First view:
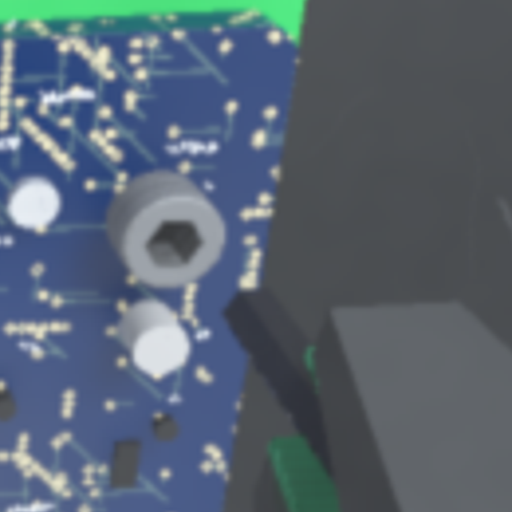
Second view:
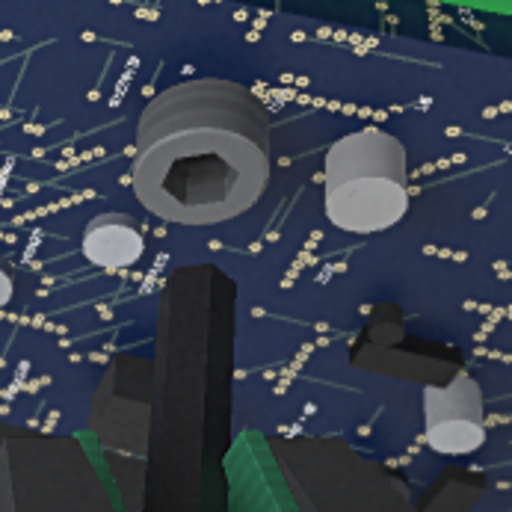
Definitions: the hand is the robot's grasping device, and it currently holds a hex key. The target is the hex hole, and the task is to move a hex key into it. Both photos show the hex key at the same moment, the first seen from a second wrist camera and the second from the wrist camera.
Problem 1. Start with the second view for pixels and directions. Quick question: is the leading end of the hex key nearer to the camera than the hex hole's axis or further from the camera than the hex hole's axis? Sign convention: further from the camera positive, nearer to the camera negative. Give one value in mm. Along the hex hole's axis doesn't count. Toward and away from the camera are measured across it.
-2.9

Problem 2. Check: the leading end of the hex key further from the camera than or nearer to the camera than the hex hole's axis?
Nearer

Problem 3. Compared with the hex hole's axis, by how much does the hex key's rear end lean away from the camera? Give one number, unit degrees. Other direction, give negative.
1
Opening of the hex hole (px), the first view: [174, 244]
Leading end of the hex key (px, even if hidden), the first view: [249, 309]
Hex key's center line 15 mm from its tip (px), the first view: [294, 372]
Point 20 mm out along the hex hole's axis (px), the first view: [223, 314]
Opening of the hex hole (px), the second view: [199, 179]
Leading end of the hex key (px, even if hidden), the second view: [197, 284]
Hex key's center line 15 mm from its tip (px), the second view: [191, 393]
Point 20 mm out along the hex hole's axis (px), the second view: [192, 305]
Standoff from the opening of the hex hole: 20.2 mm
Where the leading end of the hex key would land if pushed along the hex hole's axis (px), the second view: [204, 157]
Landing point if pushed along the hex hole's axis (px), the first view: [197, 239]

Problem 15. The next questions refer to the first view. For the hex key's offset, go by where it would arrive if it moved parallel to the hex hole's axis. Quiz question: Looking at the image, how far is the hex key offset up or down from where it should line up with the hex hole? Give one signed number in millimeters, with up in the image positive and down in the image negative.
+0.7 mm
